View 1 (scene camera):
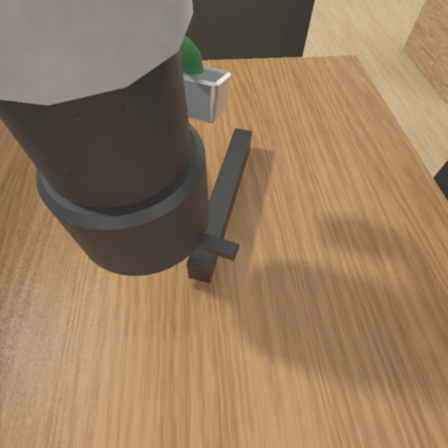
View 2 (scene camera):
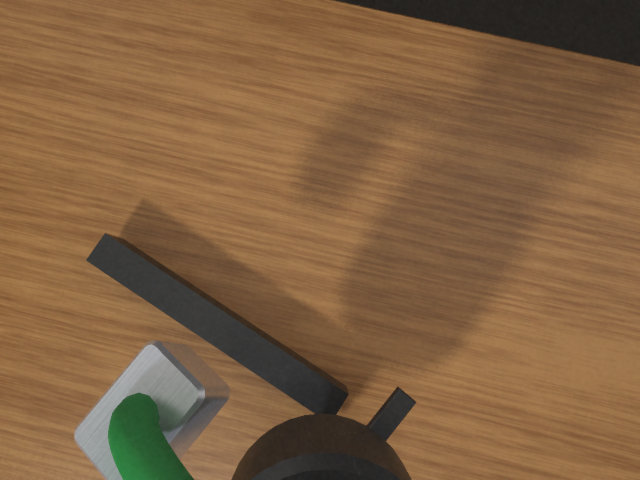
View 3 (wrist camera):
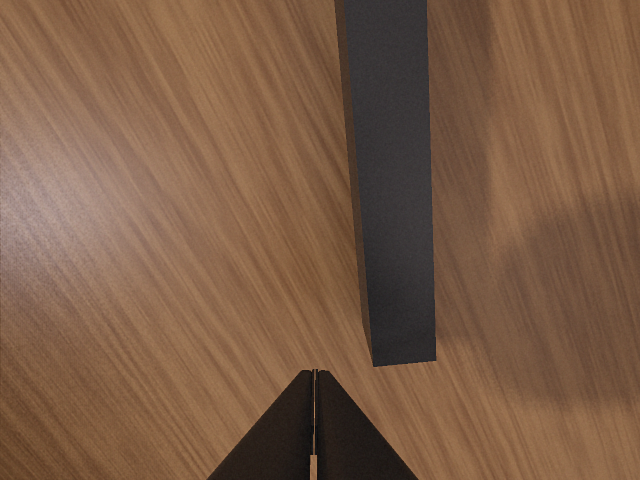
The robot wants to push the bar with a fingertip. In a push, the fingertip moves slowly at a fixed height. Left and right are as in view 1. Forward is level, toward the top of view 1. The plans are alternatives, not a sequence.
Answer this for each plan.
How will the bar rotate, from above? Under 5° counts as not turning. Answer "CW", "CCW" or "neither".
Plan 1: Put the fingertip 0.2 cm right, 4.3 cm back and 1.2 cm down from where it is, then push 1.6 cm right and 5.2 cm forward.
neither
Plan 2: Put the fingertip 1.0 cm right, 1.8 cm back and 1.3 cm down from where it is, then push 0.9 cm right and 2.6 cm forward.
neither
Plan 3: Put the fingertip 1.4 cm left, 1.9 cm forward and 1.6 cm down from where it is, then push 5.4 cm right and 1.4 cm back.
CCW
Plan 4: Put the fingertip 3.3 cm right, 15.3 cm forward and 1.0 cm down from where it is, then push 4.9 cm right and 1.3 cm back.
CW
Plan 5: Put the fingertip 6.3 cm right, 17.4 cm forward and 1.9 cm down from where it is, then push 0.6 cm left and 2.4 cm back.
neither
